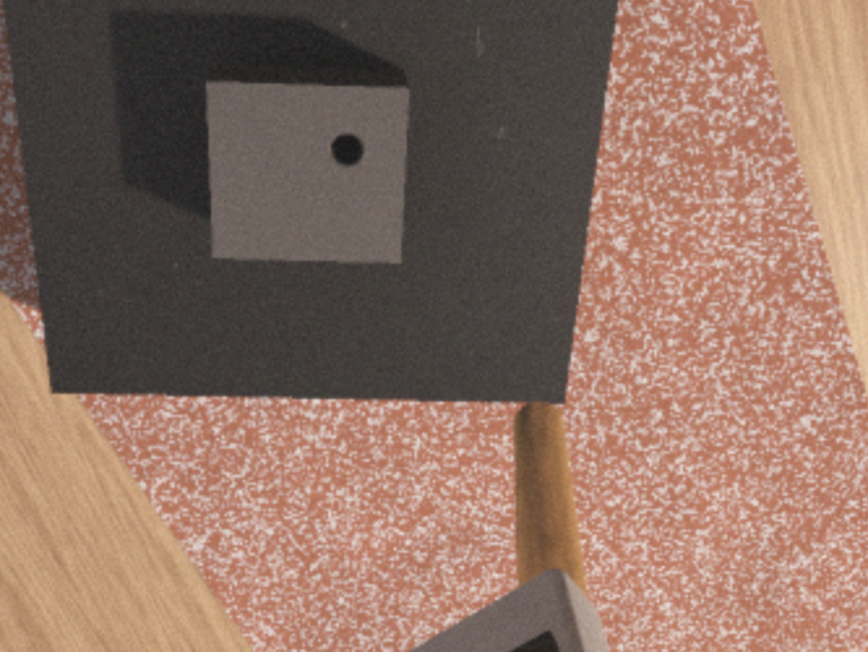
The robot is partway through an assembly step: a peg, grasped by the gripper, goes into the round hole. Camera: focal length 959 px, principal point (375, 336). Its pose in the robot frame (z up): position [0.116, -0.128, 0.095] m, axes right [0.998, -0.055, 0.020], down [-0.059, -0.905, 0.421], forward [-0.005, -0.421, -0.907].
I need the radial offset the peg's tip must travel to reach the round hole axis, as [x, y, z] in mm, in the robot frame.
[-22.9, 13.3, 0.0]

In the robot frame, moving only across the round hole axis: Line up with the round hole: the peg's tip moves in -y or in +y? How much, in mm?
+y, 13.3 mm

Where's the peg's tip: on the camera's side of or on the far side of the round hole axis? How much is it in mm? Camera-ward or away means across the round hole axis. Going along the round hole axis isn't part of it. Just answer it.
Far side, 16.2 mm

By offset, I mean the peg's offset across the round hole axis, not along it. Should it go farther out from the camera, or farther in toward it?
Farther in toward the camera, 16.2 mm.

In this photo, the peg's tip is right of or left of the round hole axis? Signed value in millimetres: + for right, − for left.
21.0

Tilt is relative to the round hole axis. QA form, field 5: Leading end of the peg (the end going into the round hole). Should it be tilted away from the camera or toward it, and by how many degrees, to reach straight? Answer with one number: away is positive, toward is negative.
-5°

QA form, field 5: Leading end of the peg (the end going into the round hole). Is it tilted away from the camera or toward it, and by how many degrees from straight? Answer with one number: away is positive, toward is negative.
5°

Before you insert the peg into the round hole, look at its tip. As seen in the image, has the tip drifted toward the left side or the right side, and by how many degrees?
The right side, 7 degrees

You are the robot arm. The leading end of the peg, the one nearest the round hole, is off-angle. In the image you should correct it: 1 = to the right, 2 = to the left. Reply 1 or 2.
2

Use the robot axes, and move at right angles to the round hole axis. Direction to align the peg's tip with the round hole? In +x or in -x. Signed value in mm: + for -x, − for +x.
22.9

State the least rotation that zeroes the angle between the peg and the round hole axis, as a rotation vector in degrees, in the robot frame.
[4, 8, 0]

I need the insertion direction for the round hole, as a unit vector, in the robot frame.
[0.00, 0.00, -1.00]
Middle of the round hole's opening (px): (346, 149)
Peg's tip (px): (538, 424)
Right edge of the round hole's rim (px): (362, 146)
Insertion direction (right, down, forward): [-0.02, -0.42, 0.91]
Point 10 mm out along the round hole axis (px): (346, 163)
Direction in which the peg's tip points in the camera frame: [0.12, -0.35, 0.93]

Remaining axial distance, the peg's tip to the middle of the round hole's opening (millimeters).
Can't tell exactly from nearly end-on: probably 74 to 94 mm. A look from the side would help.
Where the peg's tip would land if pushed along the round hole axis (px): (463, 208)
